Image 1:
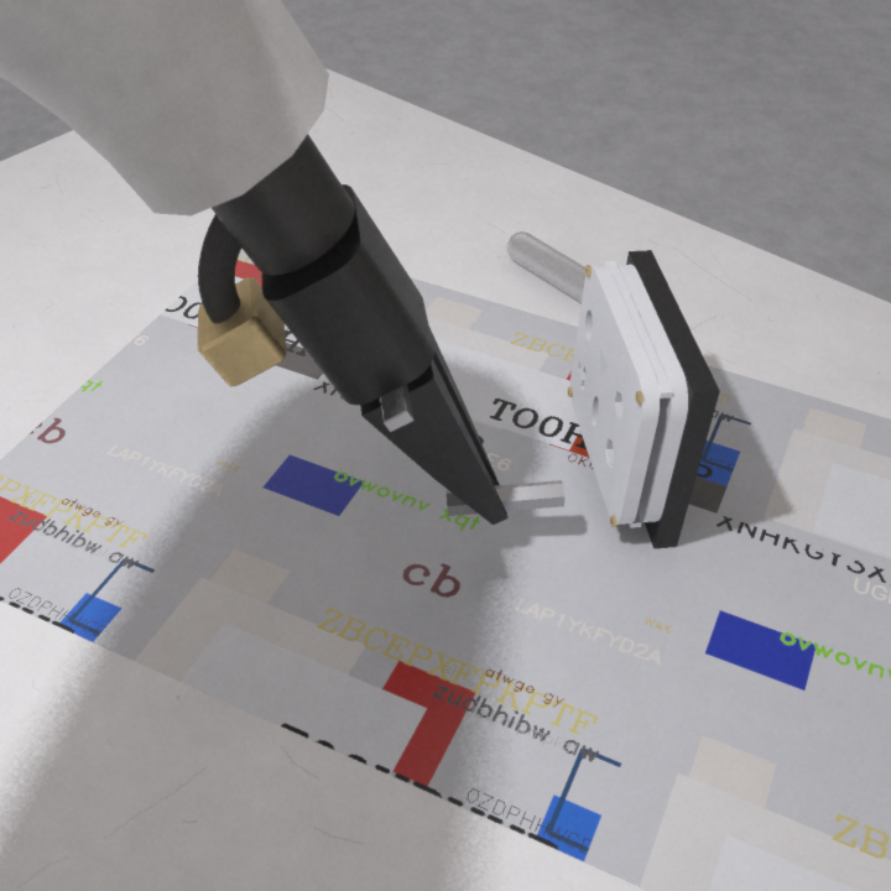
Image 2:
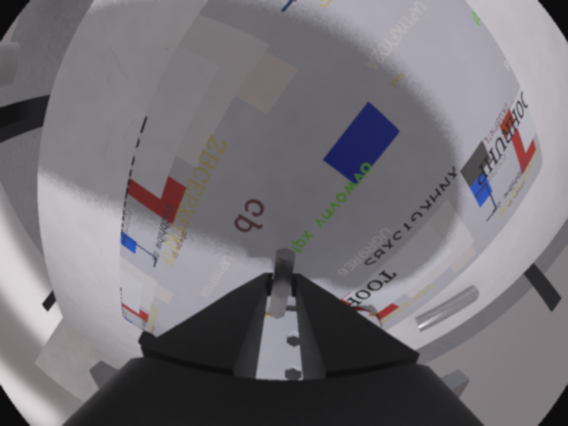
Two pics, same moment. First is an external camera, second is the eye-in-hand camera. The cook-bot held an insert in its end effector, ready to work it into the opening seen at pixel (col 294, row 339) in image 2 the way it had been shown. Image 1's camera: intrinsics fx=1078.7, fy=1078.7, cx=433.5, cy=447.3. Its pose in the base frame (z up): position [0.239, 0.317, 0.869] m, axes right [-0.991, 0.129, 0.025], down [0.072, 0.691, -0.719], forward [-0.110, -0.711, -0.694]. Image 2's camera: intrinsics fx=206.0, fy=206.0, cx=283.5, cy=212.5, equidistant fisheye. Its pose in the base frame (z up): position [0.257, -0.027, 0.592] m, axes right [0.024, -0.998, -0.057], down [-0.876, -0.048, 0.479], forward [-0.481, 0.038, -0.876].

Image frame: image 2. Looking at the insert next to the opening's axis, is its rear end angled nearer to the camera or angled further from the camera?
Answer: further

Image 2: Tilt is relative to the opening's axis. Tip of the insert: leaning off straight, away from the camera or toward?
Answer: Toward

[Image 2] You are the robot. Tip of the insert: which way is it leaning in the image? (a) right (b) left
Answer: b

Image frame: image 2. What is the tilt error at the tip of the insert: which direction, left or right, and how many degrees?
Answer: Left, 5°

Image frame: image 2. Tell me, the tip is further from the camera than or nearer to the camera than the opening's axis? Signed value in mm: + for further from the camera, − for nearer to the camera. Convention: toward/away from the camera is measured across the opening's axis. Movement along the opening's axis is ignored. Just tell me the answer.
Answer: +9.5
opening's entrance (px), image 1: (609, 453)
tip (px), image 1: (563, 493)
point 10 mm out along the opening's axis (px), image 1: (589, 454)
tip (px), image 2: (277, 312)
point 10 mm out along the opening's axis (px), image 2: (295, 333)
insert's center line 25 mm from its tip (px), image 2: (280, 289)
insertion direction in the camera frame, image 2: [-0.02, 0.88, 0.48]
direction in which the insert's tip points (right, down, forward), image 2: [-0.11, 0.91, 0.39]
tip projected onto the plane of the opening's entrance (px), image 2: (277, 328)
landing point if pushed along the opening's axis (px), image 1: (614, 489)
